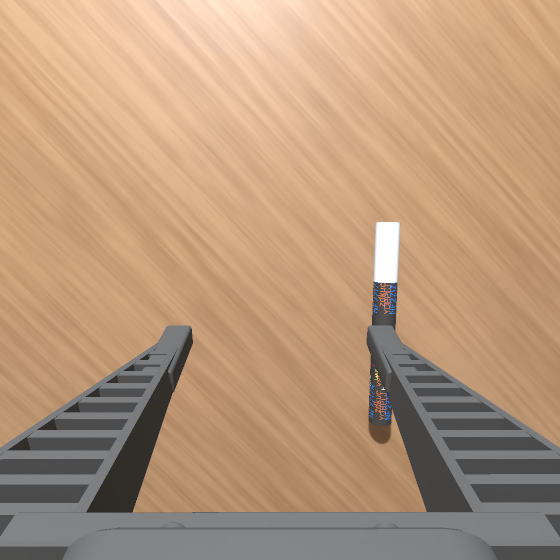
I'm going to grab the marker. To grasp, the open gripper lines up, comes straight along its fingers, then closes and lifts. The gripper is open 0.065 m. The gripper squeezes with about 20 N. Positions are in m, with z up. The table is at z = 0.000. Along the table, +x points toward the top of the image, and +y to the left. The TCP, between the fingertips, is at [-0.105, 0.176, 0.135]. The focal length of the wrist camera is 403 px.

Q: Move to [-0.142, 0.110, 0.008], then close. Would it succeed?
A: Yes.

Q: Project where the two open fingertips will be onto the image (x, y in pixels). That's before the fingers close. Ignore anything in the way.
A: [327, 342] and [420, 342]

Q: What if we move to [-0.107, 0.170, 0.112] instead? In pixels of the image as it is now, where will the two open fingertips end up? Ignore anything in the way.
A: [218, 326] and [369, 326]

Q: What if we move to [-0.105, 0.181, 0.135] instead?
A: [178, 336] and [352, 336]

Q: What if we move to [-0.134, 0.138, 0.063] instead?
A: [290, 353] and [406, 353]

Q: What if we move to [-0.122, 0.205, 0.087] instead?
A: [156, 344] and [287, 344]

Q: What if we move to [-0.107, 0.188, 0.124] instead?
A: [167, 334] and [330, 334]

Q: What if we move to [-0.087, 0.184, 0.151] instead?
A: [156, 294] and [353, 294]
